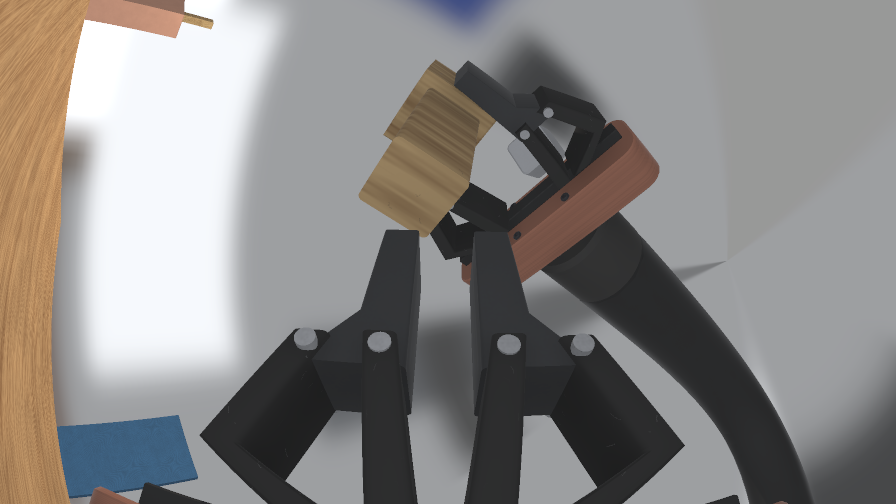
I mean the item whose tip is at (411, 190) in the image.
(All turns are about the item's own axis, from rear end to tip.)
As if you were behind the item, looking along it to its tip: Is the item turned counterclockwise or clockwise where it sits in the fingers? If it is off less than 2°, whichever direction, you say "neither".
clockwise
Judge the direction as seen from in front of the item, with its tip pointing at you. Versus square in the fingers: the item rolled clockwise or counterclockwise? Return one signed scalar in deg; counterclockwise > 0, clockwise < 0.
6
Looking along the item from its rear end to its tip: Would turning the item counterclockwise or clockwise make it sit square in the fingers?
counterclockwise
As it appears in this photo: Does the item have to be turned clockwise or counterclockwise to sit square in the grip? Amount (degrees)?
clockwise, 6°
